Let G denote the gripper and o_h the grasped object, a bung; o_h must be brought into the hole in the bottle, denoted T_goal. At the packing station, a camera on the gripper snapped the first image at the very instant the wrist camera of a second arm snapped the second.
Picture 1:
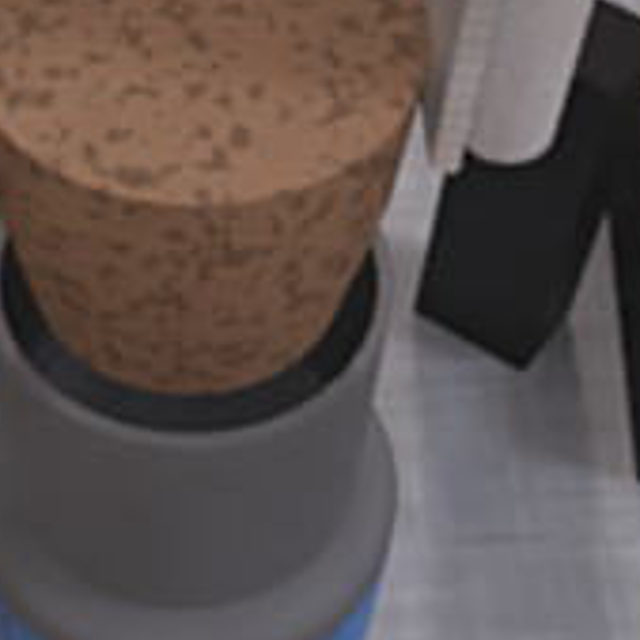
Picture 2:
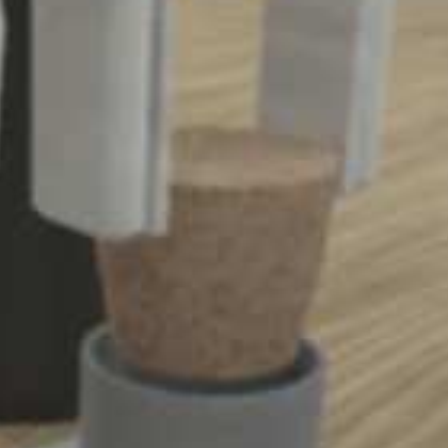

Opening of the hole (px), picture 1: [188, 274]
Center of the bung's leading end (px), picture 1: [187, 265]
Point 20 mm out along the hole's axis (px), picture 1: [193, 116]
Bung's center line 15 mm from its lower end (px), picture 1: [191, 148]
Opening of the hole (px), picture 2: [205, 351]
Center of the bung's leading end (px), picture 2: [205, 343]
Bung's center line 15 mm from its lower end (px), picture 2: [210, 246]
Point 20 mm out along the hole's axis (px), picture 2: [212, 221]
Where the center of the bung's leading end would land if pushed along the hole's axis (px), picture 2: [204, 352]
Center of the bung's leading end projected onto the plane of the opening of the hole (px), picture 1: [187, 274]
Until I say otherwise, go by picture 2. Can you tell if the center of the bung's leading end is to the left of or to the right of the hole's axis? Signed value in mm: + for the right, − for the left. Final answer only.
0.0
